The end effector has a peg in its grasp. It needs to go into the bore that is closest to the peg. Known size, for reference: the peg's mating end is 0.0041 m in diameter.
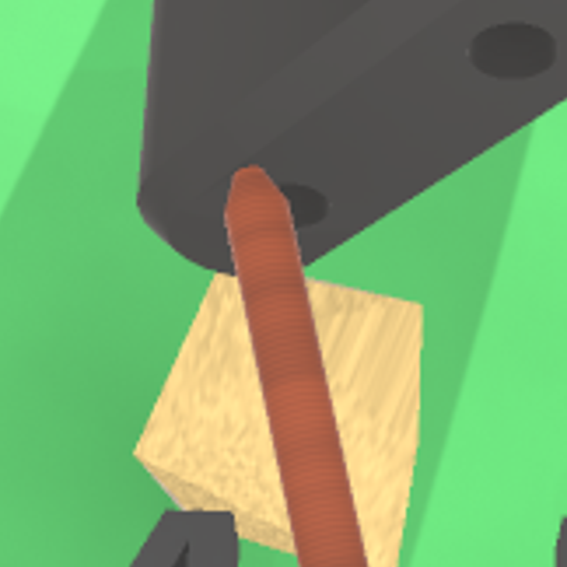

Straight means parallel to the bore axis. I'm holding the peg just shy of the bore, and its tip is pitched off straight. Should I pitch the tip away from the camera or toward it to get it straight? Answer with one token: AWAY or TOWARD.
AWAY
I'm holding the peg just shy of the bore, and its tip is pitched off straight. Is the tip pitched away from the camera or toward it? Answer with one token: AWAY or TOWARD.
TOWARD
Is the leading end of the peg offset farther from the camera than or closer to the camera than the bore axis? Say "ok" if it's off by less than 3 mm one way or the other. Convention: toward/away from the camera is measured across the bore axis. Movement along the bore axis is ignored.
closer
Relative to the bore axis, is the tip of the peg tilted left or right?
left
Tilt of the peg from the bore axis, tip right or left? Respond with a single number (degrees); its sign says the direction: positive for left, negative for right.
+14
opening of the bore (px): (290, 205)
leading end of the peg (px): (248, 173)
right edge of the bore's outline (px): (329, 208)
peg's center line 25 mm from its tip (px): (331, 556)
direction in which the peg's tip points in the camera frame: [-0.21, -0.96, 0.20]
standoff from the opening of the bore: 2 mm
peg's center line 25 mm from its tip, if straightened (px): (226, 545)
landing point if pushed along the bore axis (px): (250, 145)
